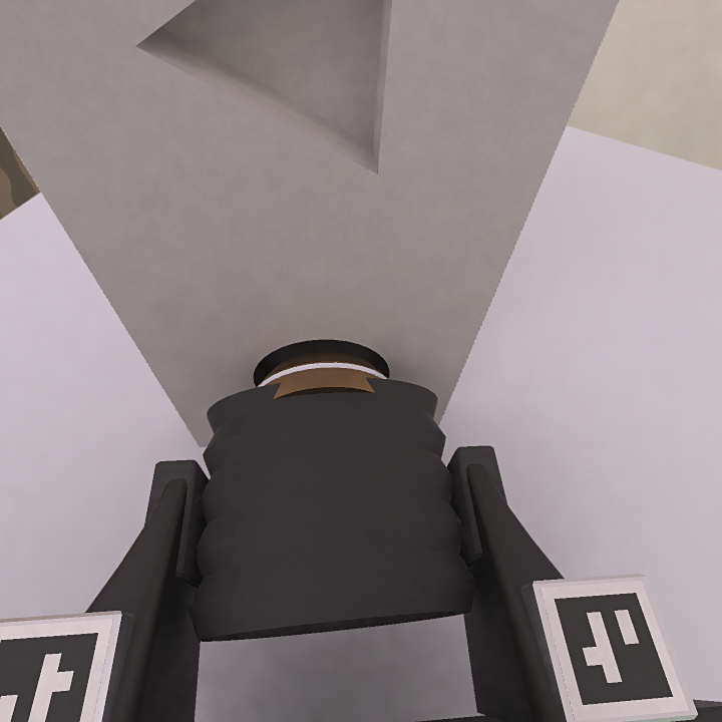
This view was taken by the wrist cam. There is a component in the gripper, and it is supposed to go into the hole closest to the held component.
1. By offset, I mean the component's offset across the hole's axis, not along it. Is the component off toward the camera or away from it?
toward
